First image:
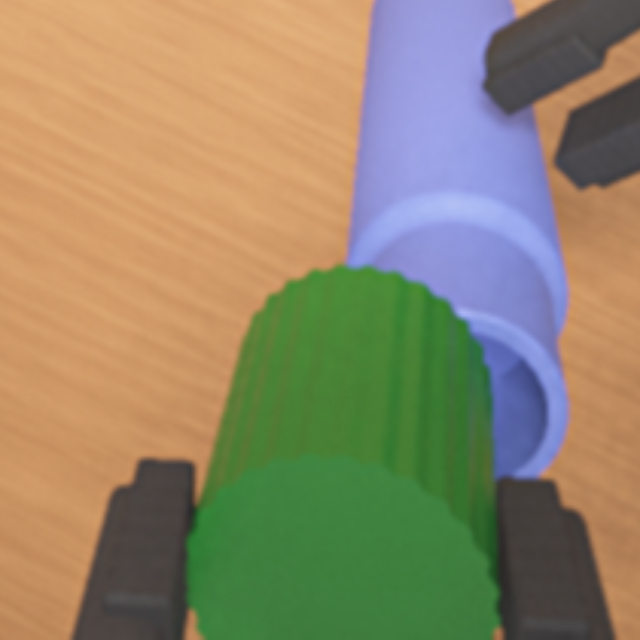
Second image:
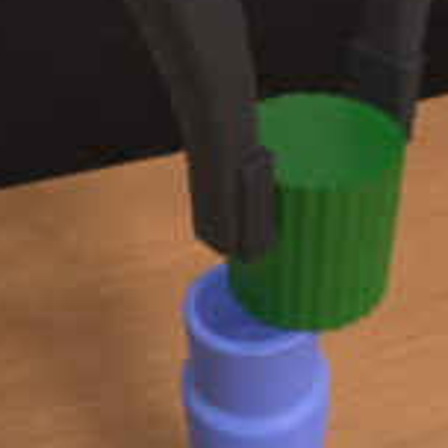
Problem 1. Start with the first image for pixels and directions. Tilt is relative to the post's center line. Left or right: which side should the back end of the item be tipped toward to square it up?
Right

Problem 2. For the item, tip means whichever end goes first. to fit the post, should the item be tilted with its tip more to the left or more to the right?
left

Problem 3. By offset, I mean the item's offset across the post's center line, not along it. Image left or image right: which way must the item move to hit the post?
Image right

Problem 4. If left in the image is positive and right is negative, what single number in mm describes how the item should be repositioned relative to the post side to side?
-10 mm

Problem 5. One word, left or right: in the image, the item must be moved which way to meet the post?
right

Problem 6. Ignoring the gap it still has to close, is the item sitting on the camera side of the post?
Yes

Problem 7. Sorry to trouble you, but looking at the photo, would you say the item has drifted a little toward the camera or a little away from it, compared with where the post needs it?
toward

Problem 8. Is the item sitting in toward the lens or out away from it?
in
